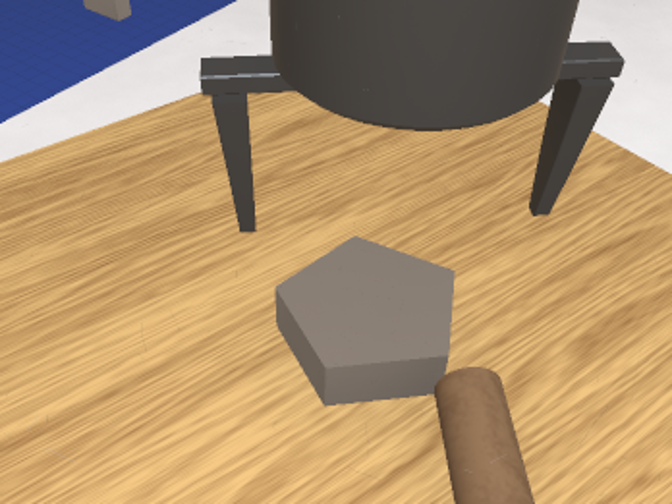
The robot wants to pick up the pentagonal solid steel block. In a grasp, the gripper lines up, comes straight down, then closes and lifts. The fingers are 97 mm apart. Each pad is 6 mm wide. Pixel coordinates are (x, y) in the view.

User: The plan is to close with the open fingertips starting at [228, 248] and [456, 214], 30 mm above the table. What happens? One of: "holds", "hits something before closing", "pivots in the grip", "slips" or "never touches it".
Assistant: never touches it
